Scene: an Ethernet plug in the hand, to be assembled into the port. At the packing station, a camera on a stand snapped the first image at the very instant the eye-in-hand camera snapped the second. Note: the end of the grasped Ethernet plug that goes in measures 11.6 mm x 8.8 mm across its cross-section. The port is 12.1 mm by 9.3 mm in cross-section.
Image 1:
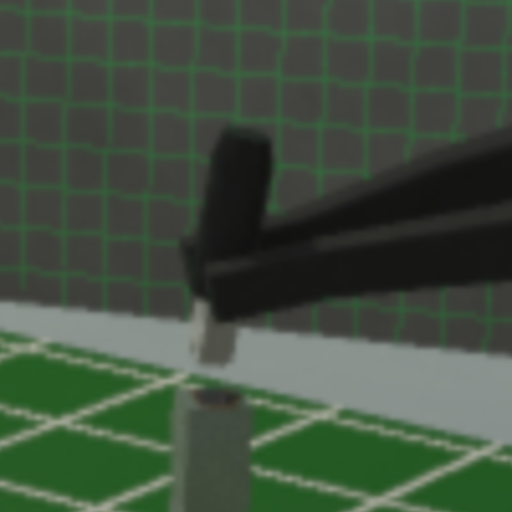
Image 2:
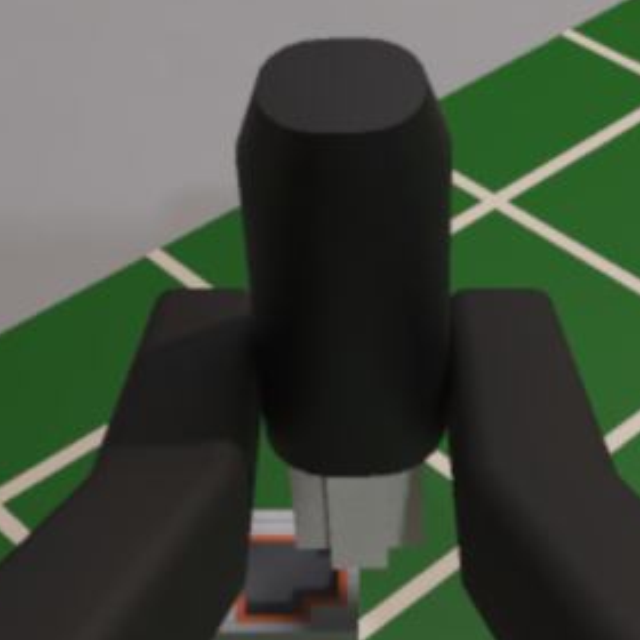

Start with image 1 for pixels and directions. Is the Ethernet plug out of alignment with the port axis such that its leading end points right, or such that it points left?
left

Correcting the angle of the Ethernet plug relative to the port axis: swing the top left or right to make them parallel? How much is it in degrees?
8° left

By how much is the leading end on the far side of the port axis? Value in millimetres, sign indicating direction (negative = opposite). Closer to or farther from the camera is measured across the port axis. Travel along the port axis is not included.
7.8

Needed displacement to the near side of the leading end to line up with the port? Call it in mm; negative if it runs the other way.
7.8

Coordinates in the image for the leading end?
[206, 358]

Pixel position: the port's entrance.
[213, 397]

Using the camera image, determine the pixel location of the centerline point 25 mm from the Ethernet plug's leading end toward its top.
[225, 253]

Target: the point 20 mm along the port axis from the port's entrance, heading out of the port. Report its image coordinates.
[216, 312]

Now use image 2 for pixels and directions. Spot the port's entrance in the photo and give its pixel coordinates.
[275, 569]

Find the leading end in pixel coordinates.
[359, 519]

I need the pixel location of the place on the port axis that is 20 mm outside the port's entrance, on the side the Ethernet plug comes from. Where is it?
[269, 416]

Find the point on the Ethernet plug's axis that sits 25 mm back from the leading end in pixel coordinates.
[352, 342]

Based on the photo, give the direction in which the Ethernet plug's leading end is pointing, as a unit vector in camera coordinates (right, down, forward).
[0.03, 0.69, 0.72]

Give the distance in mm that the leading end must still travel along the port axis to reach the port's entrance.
6.8 mm

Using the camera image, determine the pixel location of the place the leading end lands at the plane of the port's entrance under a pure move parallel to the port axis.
[359, 568]

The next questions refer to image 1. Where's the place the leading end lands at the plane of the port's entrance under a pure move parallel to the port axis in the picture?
[205, 387]
